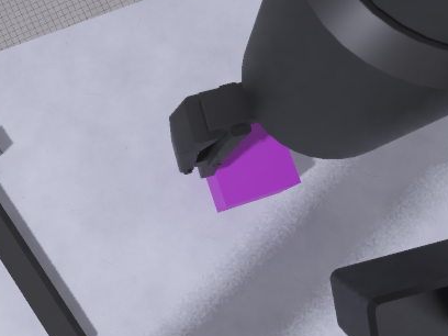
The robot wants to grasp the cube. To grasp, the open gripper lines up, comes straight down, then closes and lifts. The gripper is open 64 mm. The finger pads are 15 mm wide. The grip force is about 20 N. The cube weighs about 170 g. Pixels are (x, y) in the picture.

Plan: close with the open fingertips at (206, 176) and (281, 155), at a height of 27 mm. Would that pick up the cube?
Yes
